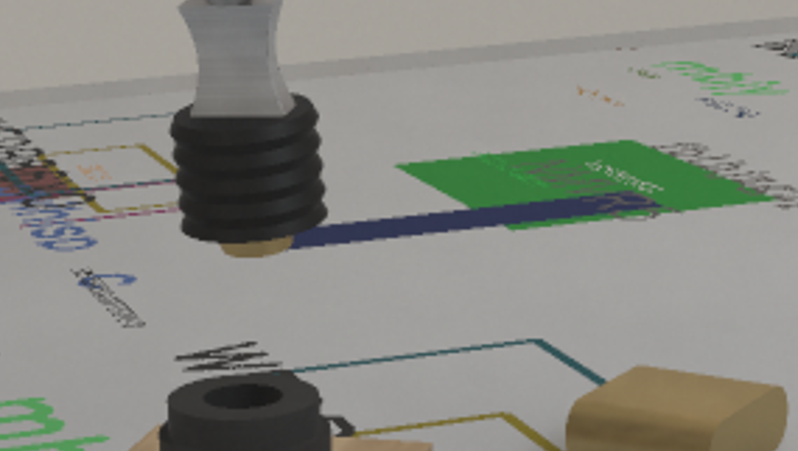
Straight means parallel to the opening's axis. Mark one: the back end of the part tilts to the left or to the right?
left
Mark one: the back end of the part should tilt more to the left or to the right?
right
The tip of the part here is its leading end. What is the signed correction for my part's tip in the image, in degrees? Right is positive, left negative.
-3°
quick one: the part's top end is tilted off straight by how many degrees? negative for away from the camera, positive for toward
+5°
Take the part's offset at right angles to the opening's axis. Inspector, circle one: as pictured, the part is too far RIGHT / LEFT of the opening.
Right
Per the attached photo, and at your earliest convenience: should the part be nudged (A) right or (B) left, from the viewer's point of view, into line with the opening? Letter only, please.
B
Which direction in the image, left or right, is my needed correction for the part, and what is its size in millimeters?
Left, 3.9 mm
